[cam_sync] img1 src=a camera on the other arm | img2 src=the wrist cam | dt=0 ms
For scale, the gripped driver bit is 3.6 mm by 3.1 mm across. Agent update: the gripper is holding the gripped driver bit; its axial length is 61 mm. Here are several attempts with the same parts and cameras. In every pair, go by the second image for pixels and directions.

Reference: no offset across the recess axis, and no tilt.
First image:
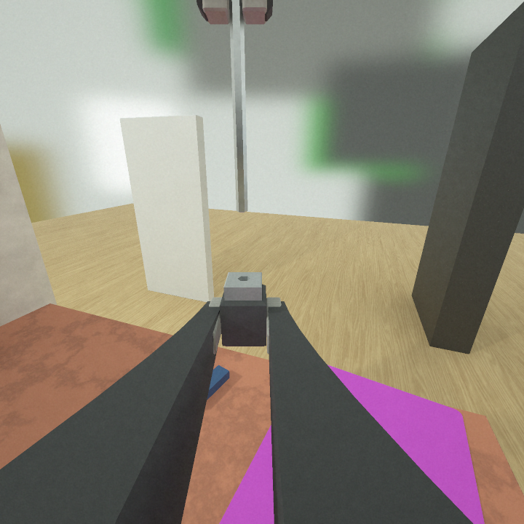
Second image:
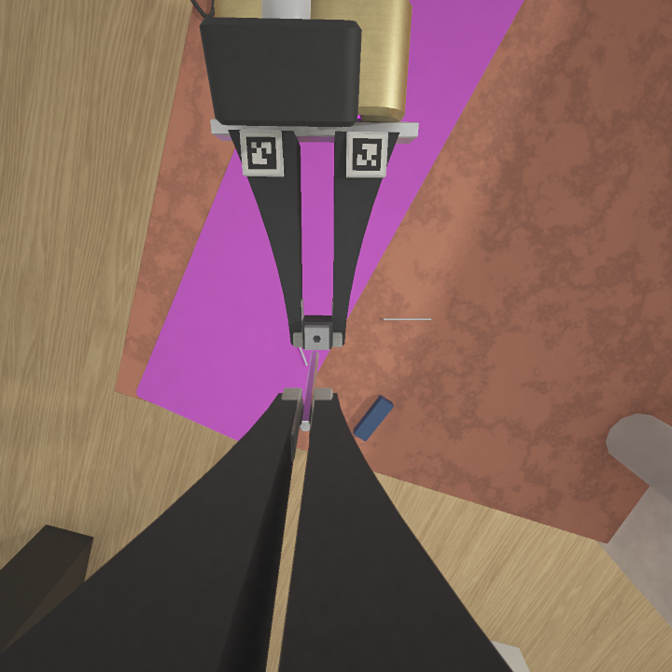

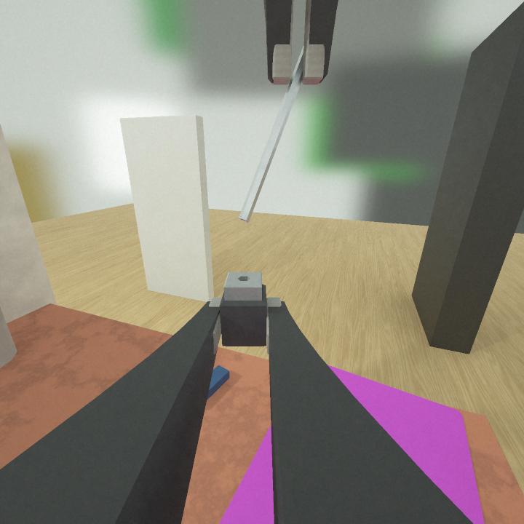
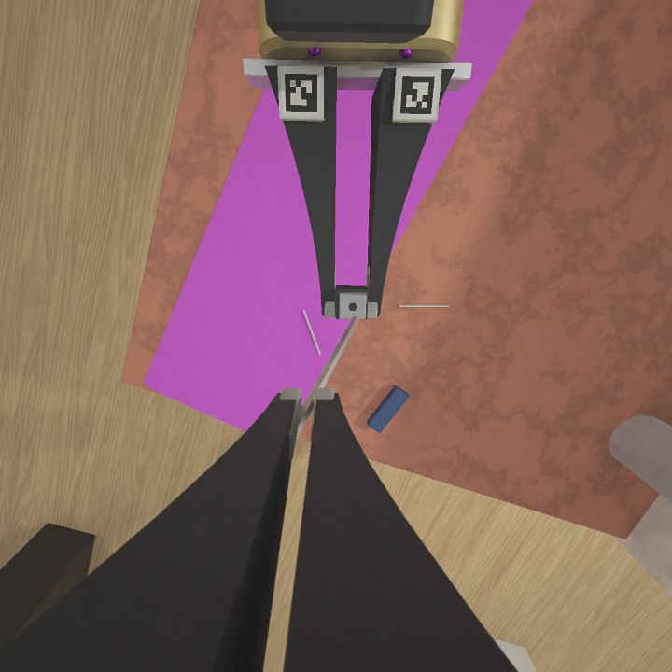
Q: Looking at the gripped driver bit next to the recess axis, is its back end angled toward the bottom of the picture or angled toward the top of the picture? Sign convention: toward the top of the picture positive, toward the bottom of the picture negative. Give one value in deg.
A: -21
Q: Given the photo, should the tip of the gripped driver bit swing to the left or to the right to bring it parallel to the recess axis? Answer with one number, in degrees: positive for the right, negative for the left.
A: -21
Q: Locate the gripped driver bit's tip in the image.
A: x=355, y=319
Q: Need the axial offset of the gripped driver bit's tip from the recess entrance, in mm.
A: 20.1
